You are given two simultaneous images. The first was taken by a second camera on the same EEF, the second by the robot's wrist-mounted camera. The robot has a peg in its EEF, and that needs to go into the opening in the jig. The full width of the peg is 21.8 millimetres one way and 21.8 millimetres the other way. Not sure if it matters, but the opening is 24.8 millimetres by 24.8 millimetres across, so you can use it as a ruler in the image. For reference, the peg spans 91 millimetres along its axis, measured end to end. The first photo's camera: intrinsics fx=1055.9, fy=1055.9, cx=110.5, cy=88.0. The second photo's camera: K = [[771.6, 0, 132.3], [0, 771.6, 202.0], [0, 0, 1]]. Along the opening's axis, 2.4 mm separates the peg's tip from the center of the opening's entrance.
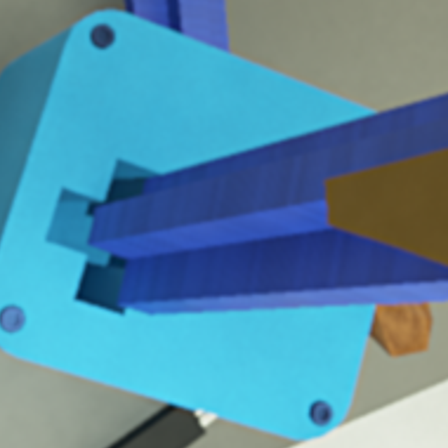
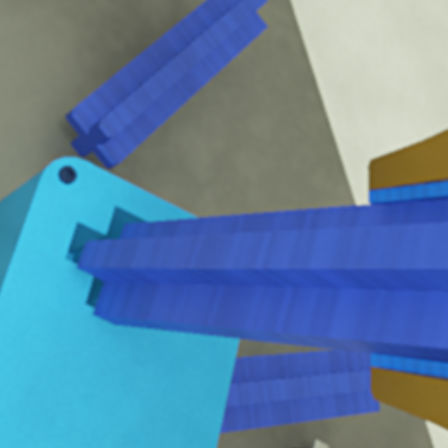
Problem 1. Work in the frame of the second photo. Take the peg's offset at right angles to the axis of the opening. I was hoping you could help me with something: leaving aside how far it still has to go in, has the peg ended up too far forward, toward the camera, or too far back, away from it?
forward
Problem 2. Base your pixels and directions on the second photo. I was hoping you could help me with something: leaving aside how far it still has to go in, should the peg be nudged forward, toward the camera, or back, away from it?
back
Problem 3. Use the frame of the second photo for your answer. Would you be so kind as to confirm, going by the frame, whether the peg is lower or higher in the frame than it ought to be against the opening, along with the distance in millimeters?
Lower, 2.5 mm
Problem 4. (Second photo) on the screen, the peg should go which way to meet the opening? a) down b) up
b
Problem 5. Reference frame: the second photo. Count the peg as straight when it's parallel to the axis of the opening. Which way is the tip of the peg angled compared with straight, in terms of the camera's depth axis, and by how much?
Toward the camera, 3°
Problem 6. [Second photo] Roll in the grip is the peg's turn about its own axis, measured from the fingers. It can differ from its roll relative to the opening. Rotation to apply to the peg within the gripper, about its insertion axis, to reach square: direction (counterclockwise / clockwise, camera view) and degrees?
counterclockwise, 22°
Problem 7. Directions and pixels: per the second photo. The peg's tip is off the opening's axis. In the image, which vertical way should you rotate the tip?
Down
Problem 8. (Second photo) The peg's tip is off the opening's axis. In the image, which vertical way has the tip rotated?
Up
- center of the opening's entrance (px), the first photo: (120, 236)
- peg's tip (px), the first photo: (144, 246)
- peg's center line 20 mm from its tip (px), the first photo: (208, 235)
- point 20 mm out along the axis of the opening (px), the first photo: (161, 240)
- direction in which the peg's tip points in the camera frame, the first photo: [-0.45, 0.21, 0.87]
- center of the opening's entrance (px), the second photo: (117, 261)
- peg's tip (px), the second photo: (116, 273)
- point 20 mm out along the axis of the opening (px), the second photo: (163, 243)
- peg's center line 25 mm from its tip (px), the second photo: (187, 274)
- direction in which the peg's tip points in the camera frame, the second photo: [-0.58, 0.07, 0.81]
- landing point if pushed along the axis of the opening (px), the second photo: (111, 275)
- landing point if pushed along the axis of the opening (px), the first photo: (139, 245)
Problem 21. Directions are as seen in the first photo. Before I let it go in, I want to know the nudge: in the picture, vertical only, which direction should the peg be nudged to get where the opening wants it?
Up
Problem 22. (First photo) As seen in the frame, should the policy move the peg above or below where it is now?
Above
